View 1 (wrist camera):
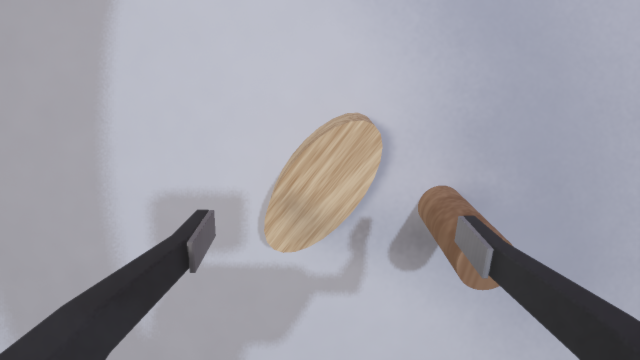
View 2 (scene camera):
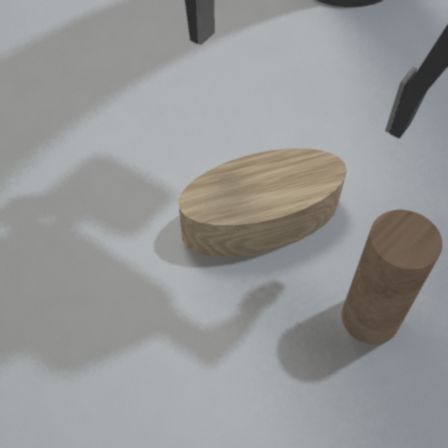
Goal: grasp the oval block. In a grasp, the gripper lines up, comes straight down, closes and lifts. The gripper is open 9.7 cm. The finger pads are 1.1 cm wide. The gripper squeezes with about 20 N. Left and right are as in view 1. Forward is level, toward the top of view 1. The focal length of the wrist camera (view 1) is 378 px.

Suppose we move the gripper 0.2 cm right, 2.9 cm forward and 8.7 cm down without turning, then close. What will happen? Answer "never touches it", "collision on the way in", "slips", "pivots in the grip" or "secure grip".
slips
